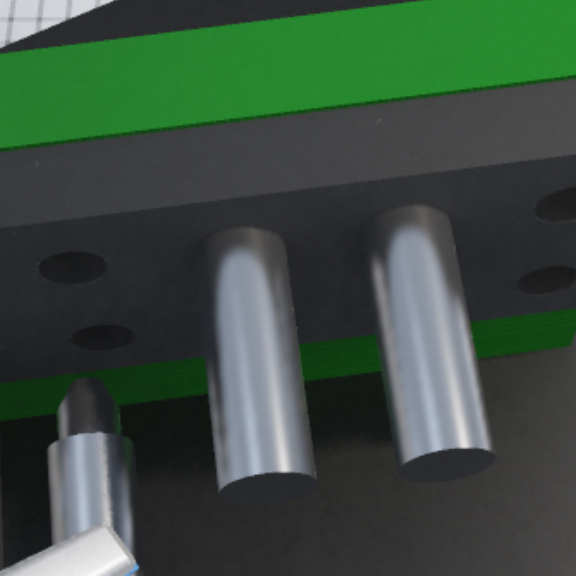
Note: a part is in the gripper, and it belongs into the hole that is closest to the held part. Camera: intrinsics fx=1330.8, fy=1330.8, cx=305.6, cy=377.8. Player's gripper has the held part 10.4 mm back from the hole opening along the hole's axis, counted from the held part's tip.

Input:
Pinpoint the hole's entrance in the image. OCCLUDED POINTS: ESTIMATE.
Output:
[102, 339]

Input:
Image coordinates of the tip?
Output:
[86, 383]

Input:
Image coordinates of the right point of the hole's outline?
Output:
[133, 337]

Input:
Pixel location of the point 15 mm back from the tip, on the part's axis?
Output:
[91, 455]

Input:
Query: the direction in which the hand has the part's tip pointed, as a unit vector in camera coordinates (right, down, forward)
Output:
[-0.13, -0.91, 0.39]

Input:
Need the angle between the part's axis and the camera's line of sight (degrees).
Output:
66

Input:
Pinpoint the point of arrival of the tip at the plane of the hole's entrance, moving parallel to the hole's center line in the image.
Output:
[83, 335]

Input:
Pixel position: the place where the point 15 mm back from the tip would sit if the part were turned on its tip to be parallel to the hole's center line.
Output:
[91, 455]

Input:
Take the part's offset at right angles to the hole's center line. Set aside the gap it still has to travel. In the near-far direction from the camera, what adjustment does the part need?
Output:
Move it farther from the camera.

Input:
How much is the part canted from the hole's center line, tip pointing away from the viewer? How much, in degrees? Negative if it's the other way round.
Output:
0
